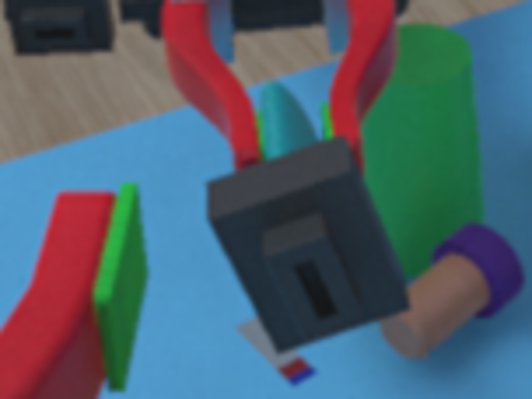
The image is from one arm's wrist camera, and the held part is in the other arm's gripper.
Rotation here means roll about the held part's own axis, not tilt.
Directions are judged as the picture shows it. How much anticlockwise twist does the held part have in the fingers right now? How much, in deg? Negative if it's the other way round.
17

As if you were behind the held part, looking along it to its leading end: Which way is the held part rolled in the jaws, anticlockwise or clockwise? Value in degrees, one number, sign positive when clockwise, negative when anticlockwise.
17
